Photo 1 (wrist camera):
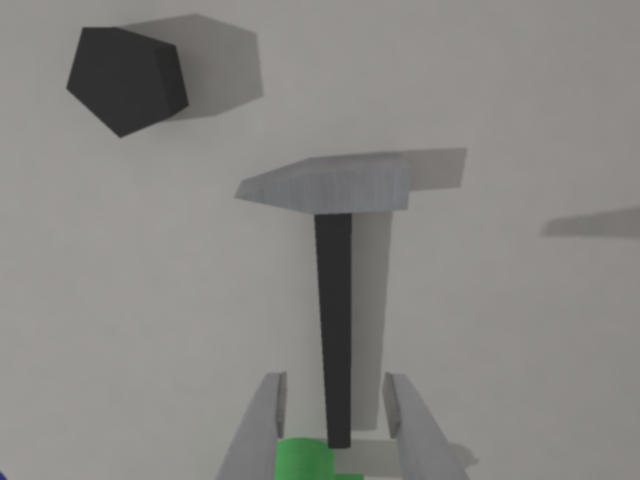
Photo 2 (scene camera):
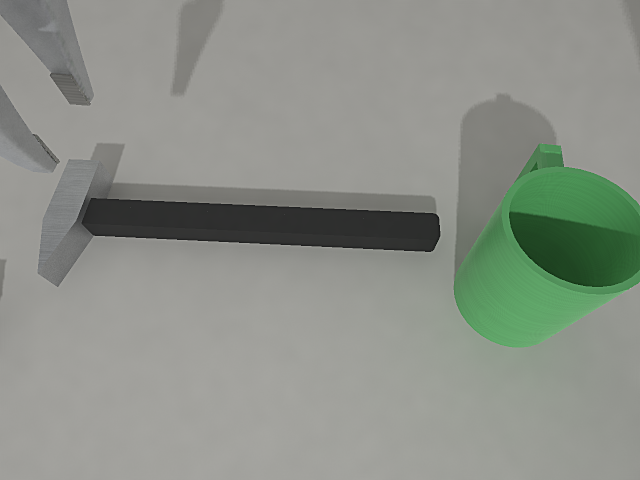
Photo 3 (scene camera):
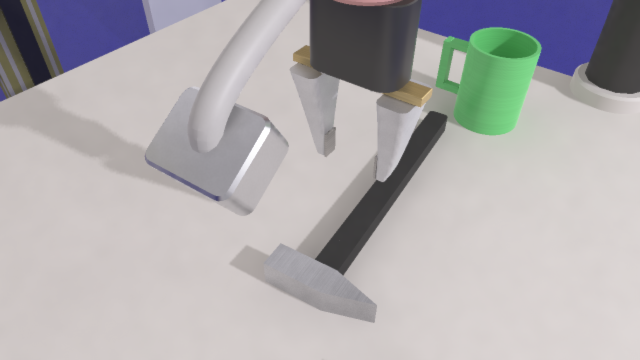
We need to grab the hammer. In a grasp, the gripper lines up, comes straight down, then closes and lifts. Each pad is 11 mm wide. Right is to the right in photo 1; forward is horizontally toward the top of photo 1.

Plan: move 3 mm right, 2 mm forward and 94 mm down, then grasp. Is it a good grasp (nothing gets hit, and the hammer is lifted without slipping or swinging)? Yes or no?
Yes

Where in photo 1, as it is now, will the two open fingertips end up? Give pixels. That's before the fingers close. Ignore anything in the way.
(301, 246) and (363, 247)

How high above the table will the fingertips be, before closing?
8 mm
